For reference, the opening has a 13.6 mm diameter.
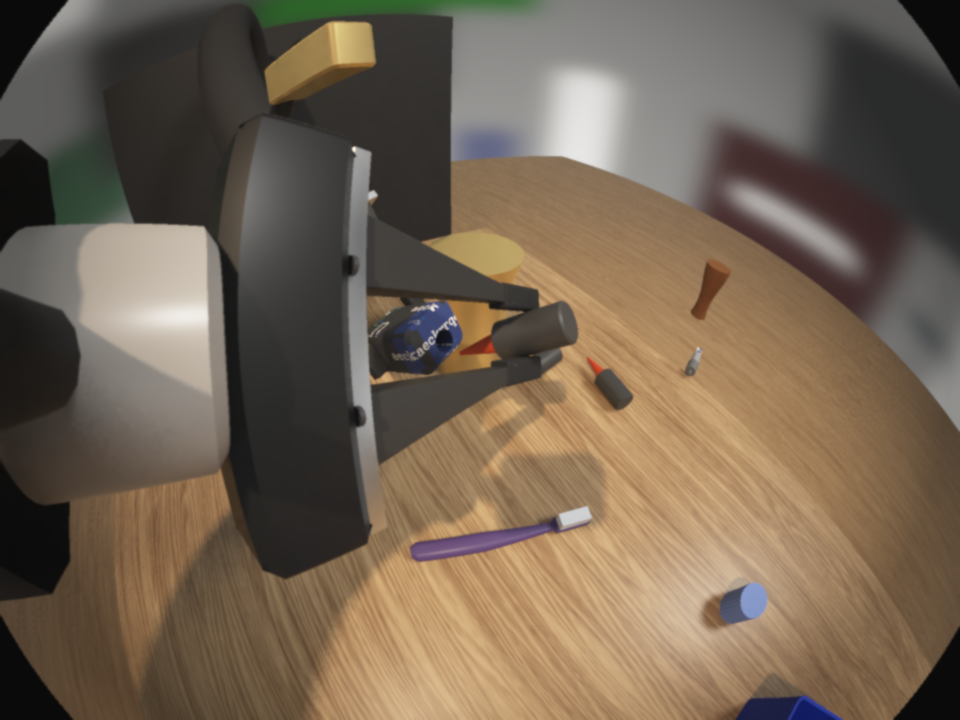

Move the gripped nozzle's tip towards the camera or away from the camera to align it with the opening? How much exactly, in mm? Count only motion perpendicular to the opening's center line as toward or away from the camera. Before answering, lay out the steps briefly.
Leading end at [460, 353], opening at [444, 340]
Gap along the axis ≈ 16.9 mm
Pushed straight in, it lands at [438, 353]
Its miss has a component of 5.8 px towards the camera
Scale that way ≈ 1.29 px/mm
Offset = 5.8 / 1.29 = 4.5 mm
Final answer: 4.5 mm away
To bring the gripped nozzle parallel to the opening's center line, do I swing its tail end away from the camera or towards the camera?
towards
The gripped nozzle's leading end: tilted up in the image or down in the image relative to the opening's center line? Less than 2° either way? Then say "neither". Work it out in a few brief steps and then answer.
Leading end at [460, 353]
50 mm back along its center line: [546, 328]
If it were straight, that would be at [545, 353]
The difference has a component of 25.6 px up in the image
At about 2.27 px/mm, that's 25.6 / 2.27 = 11.3 mm
Its tail end leans asin(11.3 / 50) = 13° that way, so its leading end points down in the image
Final answer: down
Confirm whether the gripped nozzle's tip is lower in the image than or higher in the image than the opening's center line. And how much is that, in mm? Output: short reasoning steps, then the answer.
Leading end at [460, 353], opening at [444, 340]
Gap along the axis ≈ 16.9 mm
Pushed straight in, it lands at [438, 353]
Its miss has a component of 12.4 px down in the image
Scale that way ≈ 1.78 px/mm
Offset = 12.4 / 1.78 = 7.0 mm
Final answer: 7.0 mm lower
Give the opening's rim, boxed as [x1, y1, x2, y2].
[435, 328, 452, 352]
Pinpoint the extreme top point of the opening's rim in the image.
[444, 328]
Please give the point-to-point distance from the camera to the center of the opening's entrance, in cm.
19.3 cm
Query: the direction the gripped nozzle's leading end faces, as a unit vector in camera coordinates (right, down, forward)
[-0.80, 0.22, 0.56]
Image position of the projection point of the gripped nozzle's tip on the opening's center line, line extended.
[466, 340]
